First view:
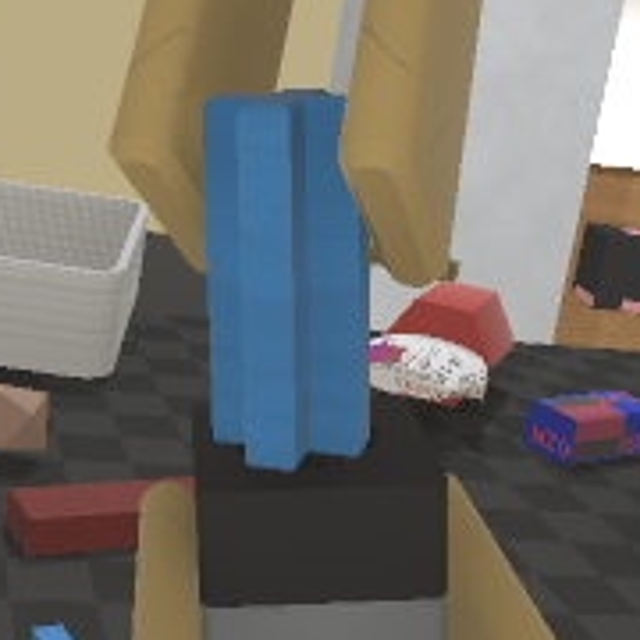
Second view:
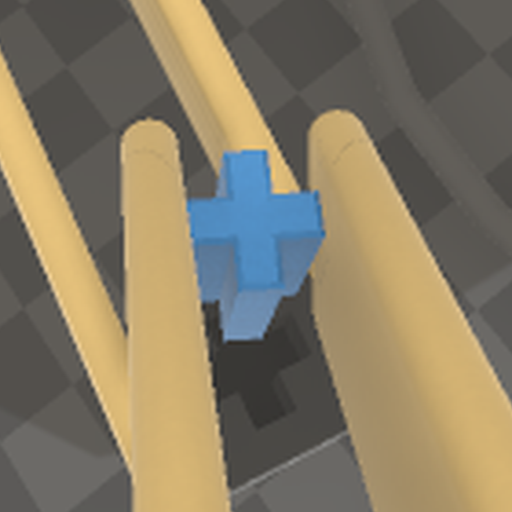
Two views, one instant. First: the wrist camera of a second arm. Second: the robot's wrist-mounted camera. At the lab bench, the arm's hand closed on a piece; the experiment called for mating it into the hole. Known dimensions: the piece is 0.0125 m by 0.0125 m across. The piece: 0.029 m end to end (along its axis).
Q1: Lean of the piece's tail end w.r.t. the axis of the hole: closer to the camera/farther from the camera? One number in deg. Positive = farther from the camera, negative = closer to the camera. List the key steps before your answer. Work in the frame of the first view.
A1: If it were straight, the piece would be seen about 68° from end-on
It's seen about 68° from end-on
Its tail end leans 68 - 68 = 0°
=> 0
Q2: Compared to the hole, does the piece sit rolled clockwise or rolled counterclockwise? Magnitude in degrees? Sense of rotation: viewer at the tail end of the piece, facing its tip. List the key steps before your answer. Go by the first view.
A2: Across its tip, its midline runs from (226, 435) to (359, 449)
Matched to the hole, that would run from (223, 445) to (360, 440)
So it's rolled about 21° clockwise
=> Clockwise, 21°
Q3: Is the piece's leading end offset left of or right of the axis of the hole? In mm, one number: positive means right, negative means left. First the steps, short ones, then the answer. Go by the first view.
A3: Tip at (291, 442), hole at (309, 440)
Gap along the axis ≈ 2.9 mm
Pushed straight in, it lands at (292, 475)
Its miss has a component of 17.8 px left
Scale that way ≈ 11.49 px/mm
Offset = 17.8 / 11.49 = 1.5 mm
=> -1.5
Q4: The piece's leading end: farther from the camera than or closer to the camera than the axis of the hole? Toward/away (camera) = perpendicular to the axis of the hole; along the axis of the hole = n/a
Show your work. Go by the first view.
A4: Tip at (291, 442), hole at (309, 440)
Gap along the axis ≈ 2.9 mm
Pushed straight in, it lands at (292, 475)
Its miss has a component of 35.0 px closer to the camera
Scale that way ≈ 4.52 px/mm
Offset = 35.0 / 4.52 = 7.7 mm
=> Closer
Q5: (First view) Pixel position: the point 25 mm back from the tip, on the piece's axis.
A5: (286, 147)
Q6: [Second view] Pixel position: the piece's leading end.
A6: (235, 280)
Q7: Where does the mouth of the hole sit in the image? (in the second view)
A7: (247, 359)
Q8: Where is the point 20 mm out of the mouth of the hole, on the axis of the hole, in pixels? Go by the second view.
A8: (261, 329)
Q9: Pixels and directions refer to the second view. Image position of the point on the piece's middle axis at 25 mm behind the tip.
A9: (250, 227)
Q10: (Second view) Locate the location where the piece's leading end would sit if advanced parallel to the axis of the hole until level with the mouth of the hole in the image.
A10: (234, 285)
